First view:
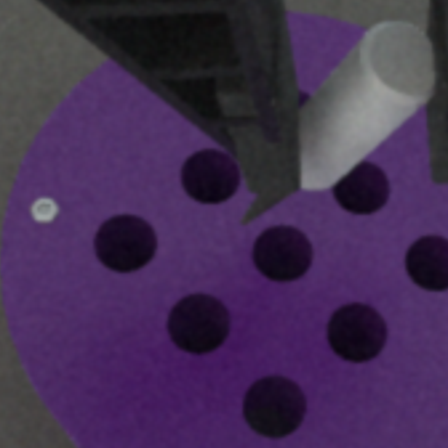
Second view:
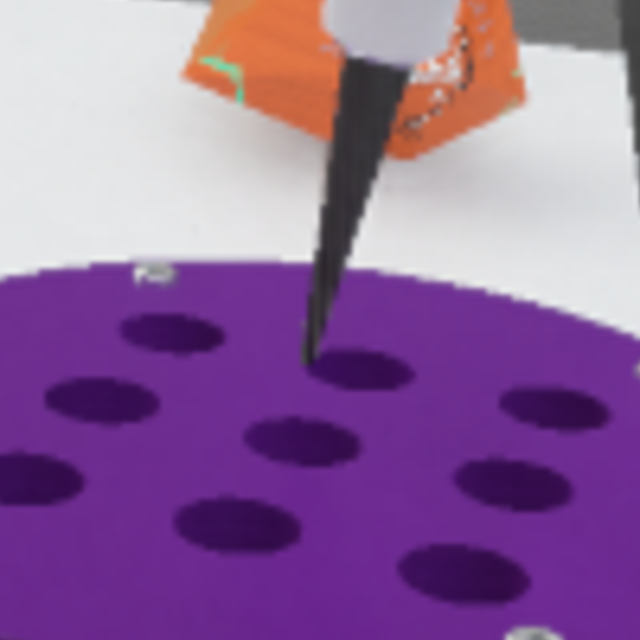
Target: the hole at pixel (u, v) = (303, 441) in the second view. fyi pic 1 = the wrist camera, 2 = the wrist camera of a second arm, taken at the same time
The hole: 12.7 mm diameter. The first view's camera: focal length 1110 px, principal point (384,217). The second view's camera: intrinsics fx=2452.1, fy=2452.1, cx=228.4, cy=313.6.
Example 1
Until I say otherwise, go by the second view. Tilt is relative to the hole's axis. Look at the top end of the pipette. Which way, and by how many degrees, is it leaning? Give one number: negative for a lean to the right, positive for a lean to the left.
-6°
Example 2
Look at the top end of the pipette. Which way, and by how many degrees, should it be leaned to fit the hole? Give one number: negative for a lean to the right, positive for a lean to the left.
+6°
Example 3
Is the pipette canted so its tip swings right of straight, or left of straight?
Left
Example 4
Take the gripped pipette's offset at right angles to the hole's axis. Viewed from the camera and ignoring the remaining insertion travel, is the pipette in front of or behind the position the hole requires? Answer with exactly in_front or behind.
behind
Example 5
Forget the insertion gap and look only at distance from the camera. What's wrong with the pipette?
Too far from the camera.
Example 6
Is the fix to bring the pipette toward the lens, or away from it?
Toward the lens, 10 mm.
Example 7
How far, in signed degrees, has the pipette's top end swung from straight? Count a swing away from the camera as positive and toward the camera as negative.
-13°
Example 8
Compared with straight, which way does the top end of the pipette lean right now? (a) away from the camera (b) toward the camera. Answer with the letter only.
b
